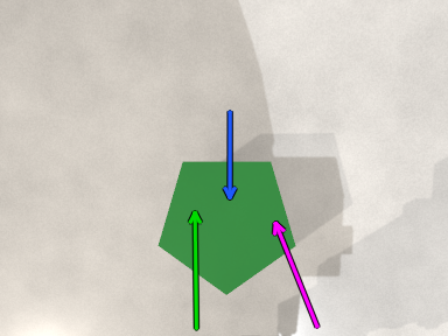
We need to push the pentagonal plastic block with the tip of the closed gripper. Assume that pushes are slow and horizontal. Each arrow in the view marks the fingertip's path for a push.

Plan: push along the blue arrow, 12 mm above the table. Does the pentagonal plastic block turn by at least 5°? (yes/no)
no

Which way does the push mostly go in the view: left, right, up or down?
down
